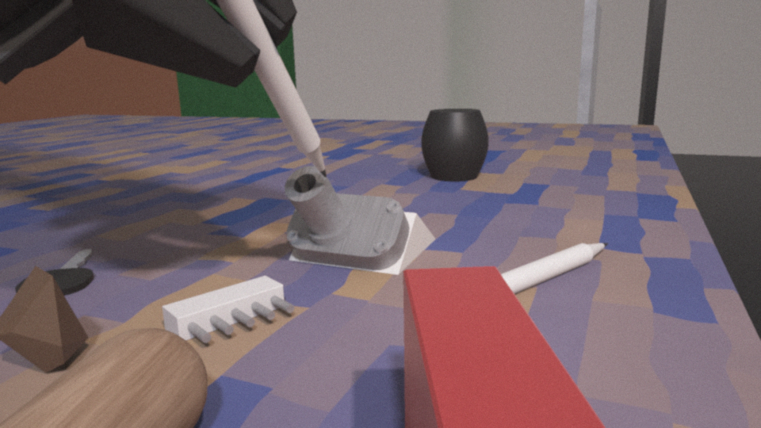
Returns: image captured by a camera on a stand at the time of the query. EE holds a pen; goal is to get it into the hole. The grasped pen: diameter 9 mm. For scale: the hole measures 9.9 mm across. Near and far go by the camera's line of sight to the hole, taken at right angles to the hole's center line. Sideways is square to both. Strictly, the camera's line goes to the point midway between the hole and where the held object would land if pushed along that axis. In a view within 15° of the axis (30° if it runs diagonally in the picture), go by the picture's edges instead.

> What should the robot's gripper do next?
Swing the pen's back end 2° to the left, pivoting on its leading end. Shift the pen 8.6 mm to the left and 7.4 mm further from the camera. Then slide it straight in.

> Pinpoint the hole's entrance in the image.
(304, 183)

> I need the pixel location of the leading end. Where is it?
(325, 176)

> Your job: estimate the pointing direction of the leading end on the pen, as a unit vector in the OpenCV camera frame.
[0.23, 0.55, 0.80]

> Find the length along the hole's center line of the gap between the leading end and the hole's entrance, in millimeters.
4.7 mm

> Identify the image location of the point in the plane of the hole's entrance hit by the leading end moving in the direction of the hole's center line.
(329, 183)
